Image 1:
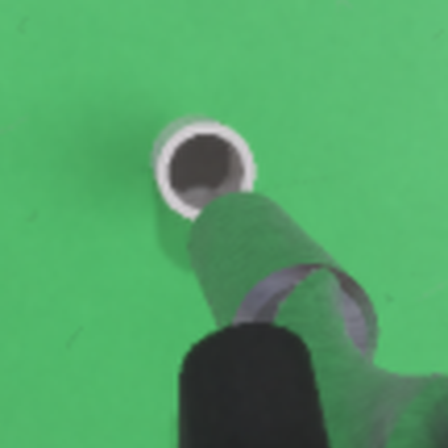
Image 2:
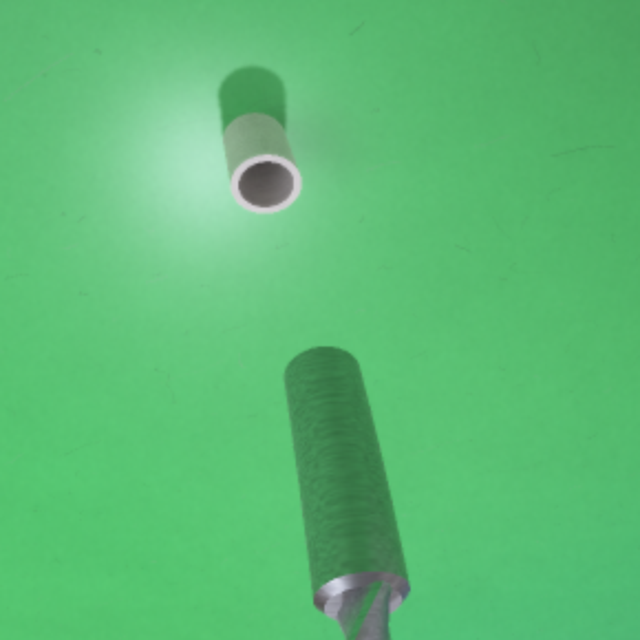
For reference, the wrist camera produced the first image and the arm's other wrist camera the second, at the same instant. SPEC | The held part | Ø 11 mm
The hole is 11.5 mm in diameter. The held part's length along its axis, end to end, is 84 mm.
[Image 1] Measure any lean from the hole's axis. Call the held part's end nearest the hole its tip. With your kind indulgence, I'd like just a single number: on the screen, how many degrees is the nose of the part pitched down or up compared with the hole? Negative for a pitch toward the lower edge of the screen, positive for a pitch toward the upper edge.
+2°
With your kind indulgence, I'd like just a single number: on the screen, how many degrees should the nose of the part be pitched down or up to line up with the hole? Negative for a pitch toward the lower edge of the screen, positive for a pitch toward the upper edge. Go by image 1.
-2°
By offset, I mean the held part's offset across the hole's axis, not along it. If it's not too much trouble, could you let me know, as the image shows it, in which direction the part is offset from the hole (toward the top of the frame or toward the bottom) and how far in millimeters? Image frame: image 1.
Toward the bottom of the frame, 2 mm
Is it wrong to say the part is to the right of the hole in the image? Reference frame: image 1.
Yes
